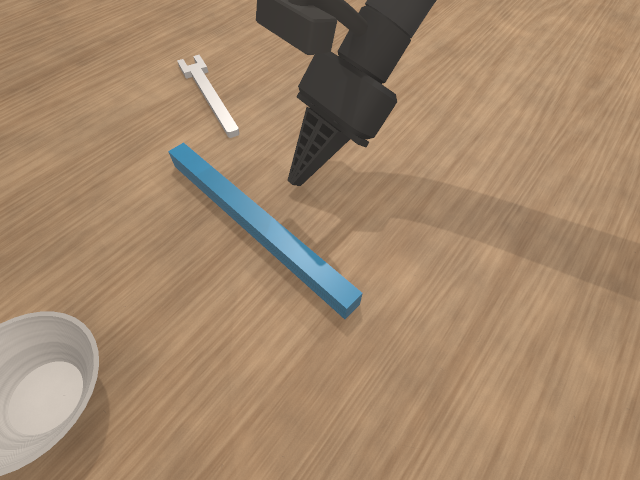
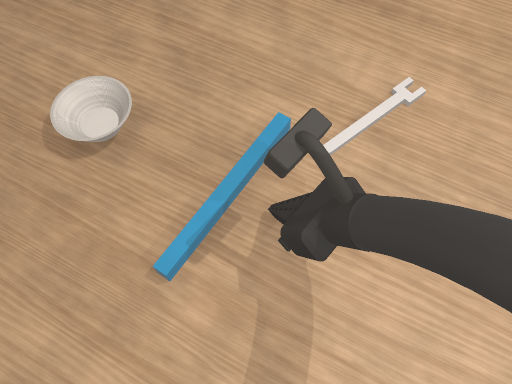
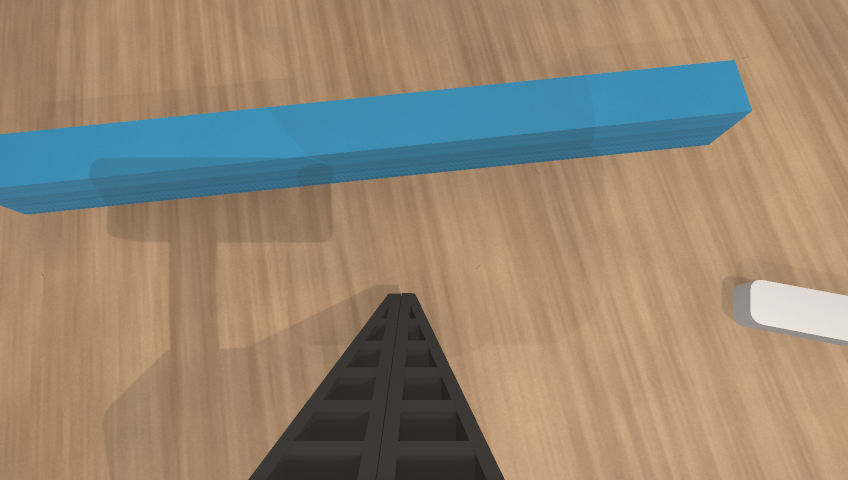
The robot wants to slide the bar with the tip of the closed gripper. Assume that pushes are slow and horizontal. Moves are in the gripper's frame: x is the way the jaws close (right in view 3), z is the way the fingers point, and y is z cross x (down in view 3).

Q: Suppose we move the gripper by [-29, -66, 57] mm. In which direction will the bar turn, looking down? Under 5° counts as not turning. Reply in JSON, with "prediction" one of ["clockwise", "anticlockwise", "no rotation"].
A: {"prediction": "clockwise"}

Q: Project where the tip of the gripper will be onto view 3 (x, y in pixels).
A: [327, 78]

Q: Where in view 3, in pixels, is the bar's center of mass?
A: [362, 141]
